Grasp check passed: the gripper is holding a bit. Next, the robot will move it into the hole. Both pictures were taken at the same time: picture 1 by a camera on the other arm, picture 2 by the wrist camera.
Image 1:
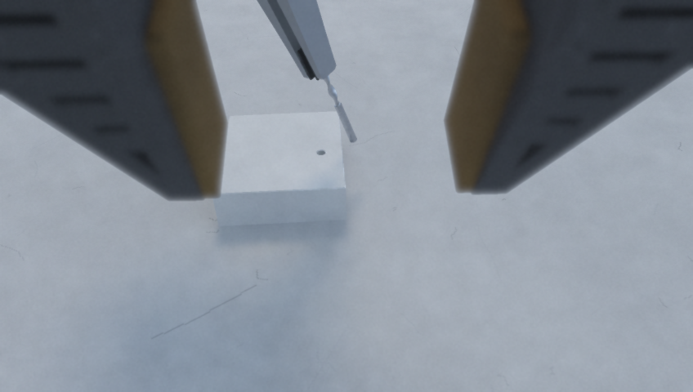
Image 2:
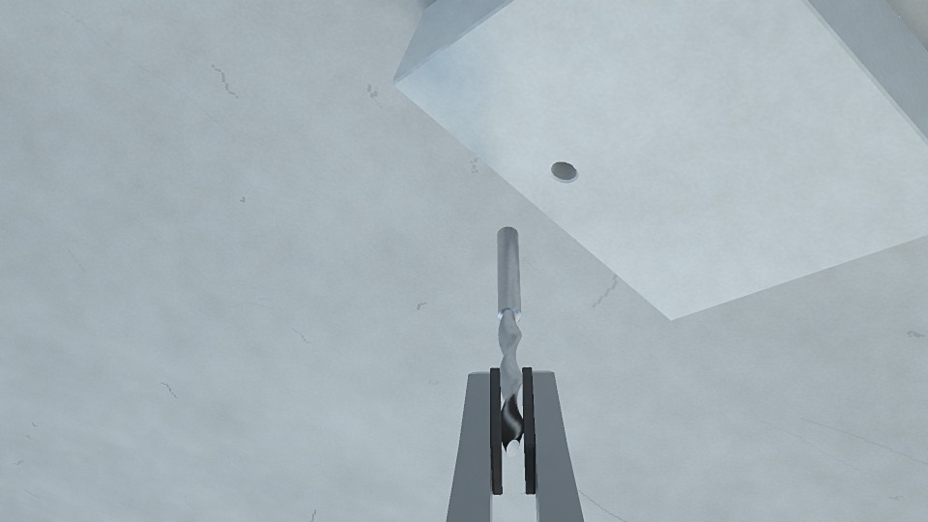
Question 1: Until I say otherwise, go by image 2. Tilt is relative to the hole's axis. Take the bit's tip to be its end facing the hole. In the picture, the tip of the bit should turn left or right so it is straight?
right
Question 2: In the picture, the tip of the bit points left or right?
left
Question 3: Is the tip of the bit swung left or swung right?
It's swung left.
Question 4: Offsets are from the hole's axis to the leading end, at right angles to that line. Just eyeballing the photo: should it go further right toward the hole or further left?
It should go further right.
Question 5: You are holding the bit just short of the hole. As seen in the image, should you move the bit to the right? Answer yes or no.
Yes
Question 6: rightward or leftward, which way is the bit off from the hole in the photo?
leftward
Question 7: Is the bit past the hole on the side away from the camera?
Yes
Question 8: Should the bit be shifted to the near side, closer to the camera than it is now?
Yes
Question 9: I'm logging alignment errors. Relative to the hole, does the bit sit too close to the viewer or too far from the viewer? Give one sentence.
It sits too far from the viewer.
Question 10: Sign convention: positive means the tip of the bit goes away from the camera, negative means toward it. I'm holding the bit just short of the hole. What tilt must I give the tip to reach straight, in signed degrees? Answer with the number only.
-16
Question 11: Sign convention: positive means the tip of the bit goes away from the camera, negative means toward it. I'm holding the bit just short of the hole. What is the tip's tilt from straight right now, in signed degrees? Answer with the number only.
16
